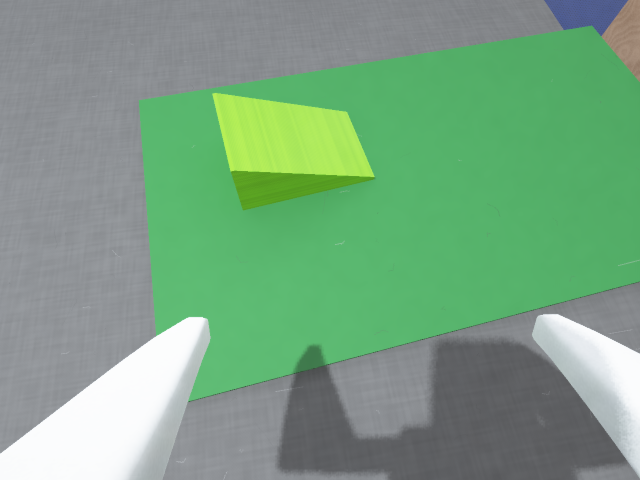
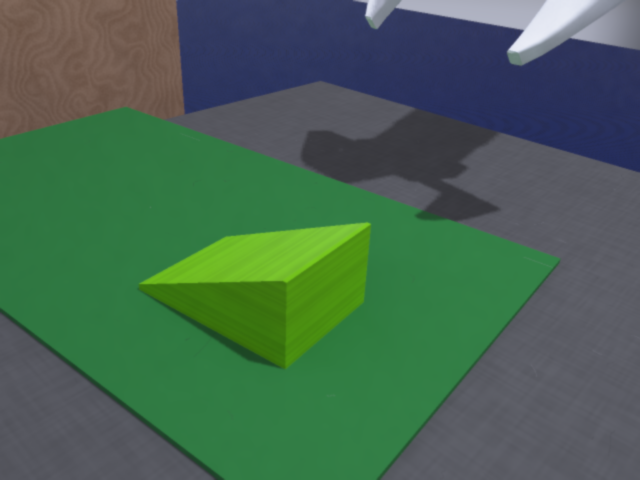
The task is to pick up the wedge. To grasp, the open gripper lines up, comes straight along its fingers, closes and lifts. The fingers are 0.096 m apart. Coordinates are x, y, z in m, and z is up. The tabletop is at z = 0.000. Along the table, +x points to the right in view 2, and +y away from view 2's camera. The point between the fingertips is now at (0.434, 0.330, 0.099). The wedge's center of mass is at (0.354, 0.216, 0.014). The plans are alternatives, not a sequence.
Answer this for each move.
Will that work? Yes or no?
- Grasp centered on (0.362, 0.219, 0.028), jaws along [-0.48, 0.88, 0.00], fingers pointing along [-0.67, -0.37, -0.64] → No
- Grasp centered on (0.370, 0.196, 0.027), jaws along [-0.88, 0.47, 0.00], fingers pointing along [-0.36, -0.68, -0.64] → No
